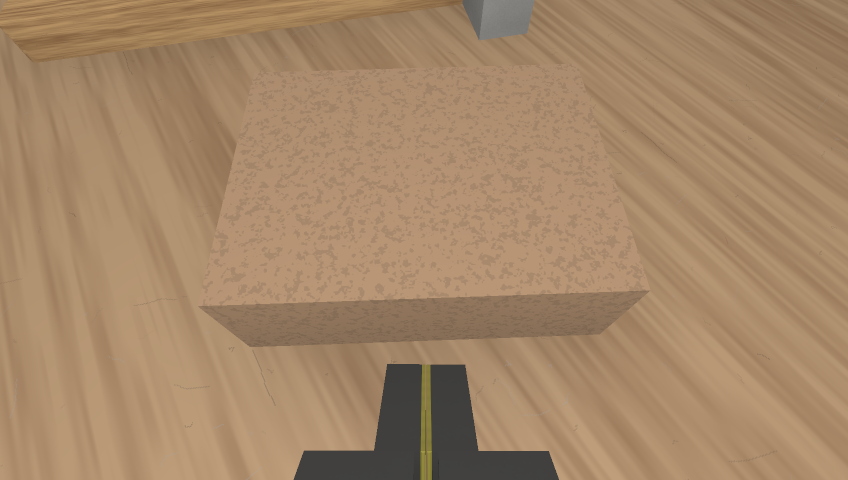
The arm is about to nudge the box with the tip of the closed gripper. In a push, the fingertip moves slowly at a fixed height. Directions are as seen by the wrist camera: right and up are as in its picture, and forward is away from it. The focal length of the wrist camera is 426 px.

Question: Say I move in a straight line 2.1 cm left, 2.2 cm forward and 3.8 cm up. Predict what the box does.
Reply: It slides, and turns clockwise by about 15° (seen from above).

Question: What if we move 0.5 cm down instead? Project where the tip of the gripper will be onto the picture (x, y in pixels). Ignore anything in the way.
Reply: [426, 419]

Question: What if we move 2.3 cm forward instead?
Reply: [425, 368]

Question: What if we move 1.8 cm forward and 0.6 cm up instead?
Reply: [425, 352]

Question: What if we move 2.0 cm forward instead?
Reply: [425, 371]

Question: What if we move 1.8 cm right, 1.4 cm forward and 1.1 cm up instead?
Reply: [494, 336]
